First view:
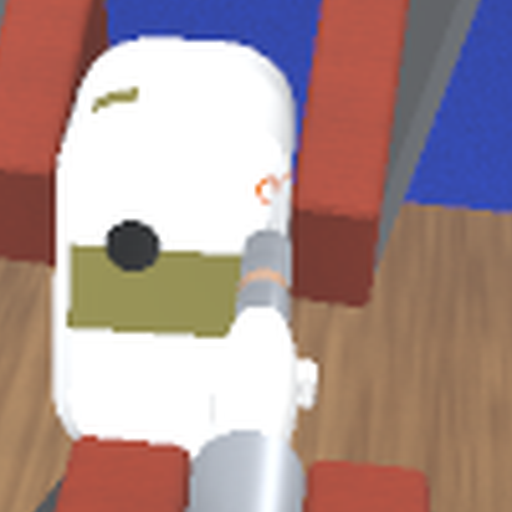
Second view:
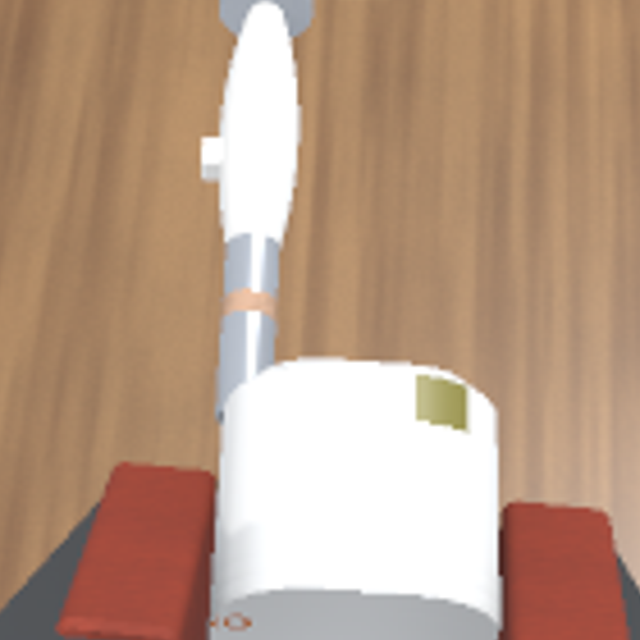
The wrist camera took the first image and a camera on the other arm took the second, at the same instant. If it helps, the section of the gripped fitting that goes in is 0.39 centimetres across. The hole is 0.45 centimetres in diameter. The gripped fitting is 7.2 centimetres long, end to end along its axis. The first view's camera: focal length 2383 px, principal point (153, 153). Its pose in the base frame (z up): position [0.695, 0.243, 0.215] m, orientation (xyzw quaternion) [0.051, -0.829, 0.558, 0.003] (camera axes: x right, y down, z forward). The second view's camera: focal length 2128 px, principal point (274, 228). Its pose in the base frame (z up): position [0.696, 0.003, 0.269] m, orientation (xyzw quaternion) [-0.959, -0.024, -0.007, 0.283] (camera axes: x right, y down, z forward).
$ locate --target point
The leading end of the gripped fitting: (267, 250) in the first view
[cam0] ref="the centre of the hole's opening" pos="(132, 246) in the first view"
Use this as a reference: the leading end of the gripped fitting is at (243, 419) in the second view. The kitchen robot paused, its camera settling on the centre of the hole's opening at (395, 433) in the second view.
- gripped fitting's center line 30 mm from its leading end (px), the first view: (251, 434)
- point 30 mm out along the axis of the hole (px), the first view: (92, 427)
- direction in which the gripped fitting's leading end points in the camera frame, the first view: [0.08, -0.37, 0.92]
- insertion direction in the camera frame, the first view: [0.08, -0.37, 0.92]
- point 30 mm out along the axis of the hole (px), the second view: (399, 89)
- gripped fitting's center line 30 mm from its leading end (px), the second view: (262, 75)
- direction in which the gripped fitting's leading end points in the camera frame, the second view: [-0.04, 0.84, -0.54]
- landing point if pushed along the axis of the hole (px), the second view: (243, 421)
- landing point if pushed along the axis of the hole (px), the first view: (267, 250)

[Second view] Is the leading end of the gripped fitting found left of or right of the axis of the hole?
left

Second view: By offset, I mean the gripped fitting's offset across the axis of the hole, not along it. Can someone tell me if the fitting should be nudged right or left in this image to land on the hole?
It should be nudged right.

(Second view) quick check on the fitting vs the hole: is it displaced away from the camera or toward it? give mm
toward the camera, 1.0 mm

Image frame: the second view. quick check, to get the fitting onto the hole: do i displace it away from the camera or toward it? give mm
away from the camera, 1.0 mm

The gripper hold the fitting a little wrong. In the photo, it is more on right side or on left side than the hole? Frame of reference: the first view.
Right side

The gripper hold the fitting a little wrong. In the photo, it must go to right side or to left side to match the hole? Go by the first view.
Left side
